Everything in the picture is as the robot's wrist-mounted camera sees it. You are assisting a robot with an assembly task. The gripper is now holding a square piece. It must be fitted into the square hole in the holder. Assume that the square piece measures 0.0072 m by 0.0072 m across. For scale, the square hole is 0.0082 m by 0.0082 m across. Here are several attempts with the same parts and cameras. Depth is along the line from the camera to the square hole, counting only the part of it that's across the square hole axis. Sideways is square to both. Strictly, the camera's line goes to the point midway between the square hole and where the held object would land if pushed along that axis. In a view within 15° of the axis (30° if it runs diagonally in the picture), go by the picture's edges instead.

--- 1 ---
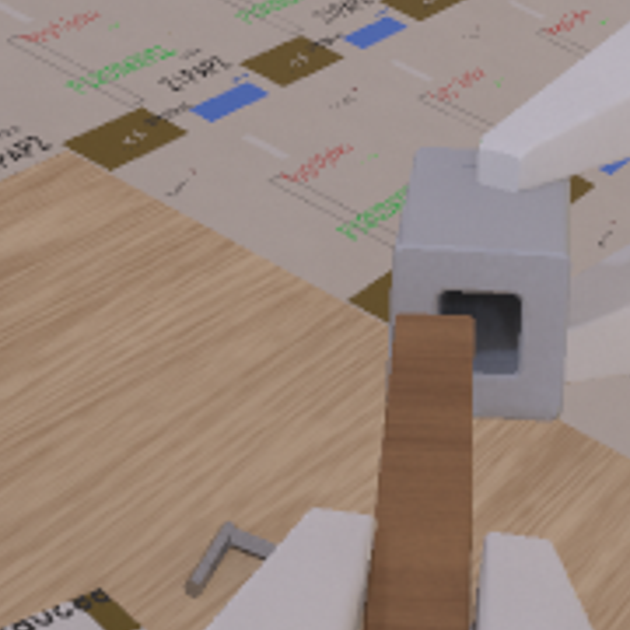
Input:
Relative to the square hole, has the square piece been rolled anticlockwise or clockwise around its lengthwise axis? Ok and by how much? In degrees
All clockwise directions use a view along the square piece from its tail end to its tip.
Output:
0 degrees

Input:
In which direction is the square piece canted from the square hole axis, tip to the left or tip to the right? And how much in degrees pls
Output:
2 degrees left

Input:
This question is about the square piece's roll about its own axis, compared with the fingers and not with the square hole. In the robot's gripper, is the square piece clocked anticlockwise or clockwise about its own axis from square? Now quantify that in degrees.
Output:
5 degrees anticlockwise
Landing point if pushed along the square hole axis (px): (438, 313)

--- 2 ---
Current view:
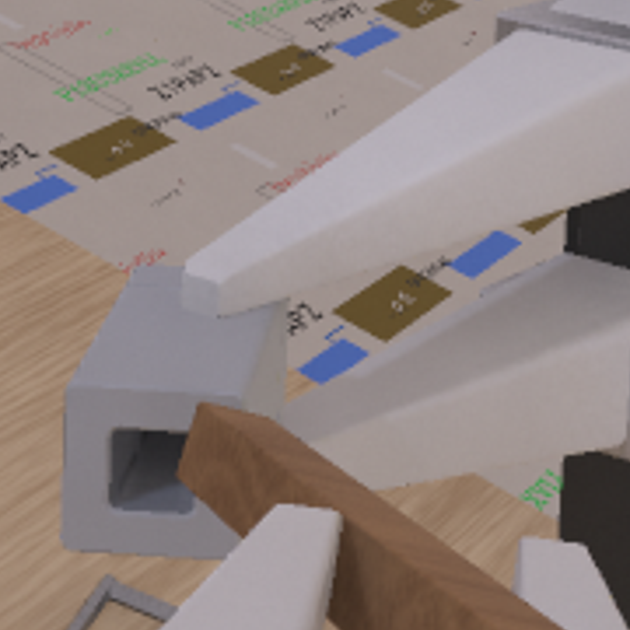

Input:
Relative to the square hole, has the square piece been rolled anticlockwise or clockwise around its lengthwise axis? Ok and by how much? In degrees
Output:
16 degrees clockwise

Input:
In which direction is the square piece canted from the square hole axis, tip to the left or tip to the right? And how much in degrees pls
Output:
17 degrees left

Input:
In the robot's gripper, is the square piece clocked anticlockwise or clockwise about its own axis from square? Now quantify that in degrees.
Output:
9 degrees clockwise
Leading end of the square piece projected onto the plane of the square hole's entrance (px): (238, 410)

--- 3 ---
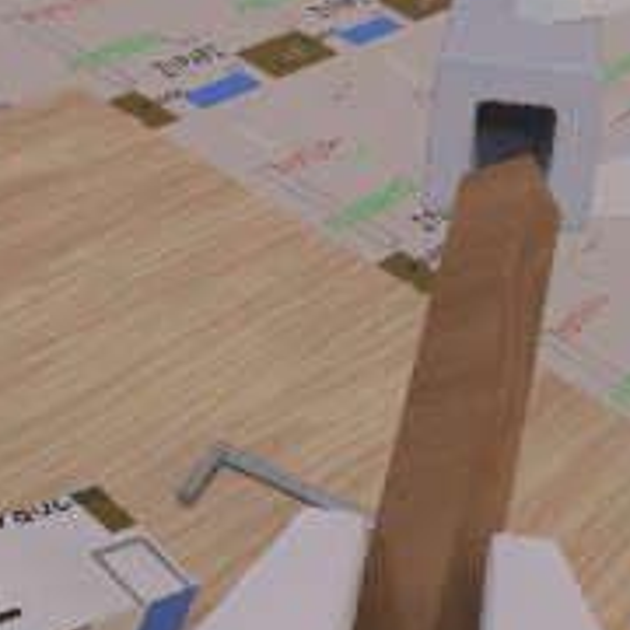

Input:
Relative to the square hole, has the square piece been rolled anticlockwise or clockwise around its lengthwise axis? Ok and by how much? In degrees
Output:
29 degrees anticlockwise

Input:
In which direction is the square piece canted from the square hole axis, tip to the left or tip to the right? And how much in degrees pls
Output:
6 degrees right

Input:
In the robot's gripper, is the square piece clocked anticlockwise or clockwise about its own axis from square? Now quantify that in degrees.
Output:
31 degrees anticlockwise
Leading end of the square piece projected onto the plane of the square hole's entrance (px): (517, 120)

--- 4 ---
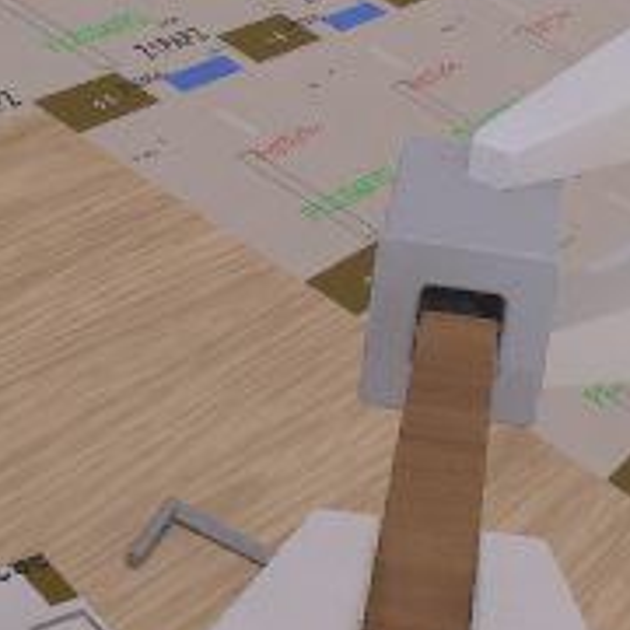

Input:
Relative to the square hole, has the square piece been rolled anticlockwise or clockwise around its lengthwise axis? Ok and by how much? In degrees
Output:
0 degrees

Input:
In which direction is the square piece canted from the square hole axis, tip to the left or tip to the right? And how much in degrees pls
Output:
0 degrees

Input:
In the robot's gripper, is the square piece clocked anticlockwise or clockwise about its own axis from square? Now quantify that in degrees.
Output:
0 degrees
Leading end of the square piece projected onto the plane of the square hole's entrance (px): (458, 332)

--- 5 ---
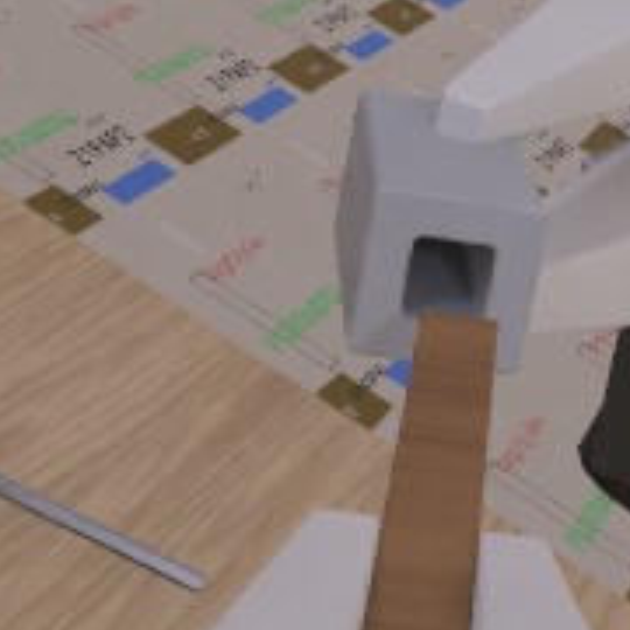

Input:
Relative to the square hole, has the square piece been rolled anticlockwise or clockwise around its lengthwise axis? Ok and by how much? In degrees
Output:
3 degrees anticlockwise

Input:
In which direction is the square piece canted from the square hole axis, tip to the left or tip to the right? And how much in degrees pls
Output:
7 degrees right

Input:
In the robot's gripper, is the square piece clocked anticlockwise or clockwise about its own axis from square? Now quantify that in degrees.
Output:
0 degrees
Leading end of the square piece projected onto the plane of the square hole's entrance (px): (444, 306)

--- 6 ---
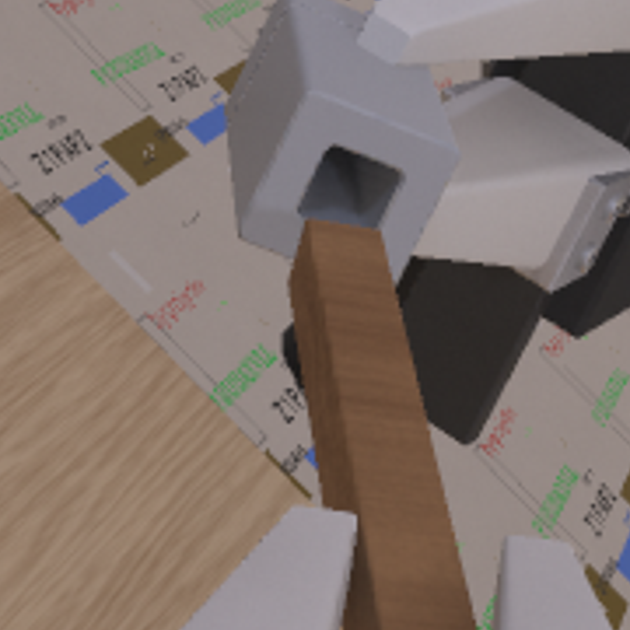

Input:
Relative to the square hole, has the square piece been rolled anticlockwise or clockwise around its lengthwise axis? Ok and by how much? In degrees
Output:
11 degrees anticlockwise

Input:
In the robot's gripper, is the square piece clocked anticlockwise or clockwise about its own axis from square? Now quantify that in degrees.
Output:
9 degrees clockwise
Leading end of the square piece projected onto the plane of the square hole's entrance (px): (318, 180)

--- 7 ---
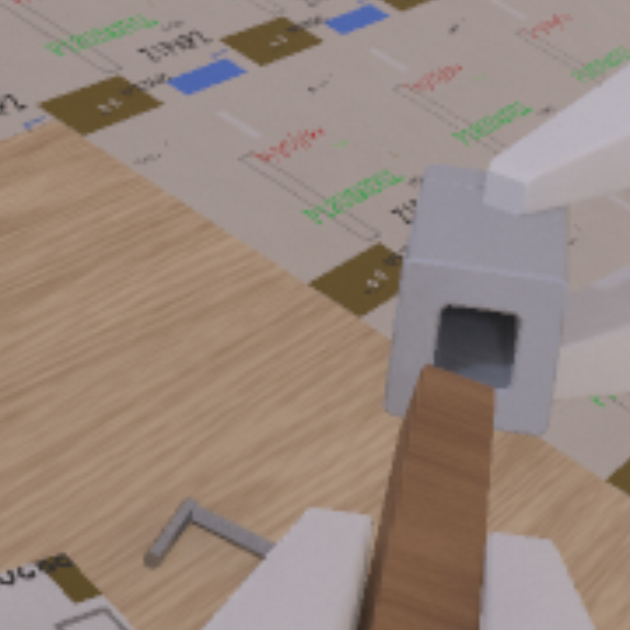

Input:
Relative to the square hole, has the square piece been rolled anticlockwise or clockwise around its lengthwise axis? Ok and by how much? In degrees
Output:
12 degrees clockwise

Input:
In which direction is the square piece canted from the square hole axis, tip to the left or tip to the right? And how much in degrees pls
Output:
0 degrees

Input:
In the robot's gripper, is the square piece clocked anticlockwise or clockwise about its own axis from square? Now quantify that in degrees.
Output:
12 degrees clockwise
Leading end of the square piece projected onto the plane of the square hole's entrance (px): (459, 324)

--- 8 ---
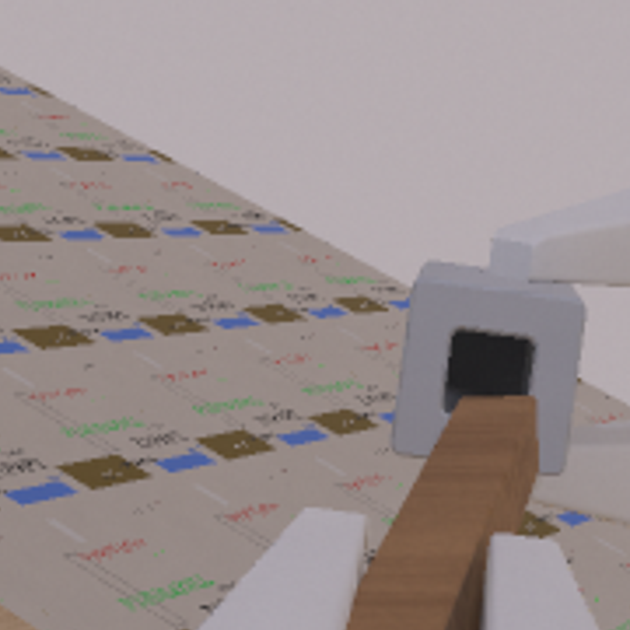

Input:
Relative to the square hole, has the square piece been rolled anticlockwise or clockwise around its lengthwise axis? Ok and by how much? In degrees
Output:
10 degrees anticlockwise

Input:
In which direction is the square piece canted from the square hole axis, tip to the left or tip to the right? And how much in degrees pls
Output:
6 degrees right

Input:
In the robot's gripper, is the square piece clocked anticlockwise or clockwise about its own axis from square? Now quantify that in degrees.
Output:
10 degrees anticlockwise
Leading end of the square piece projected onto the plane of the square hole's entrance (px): (498, 421)
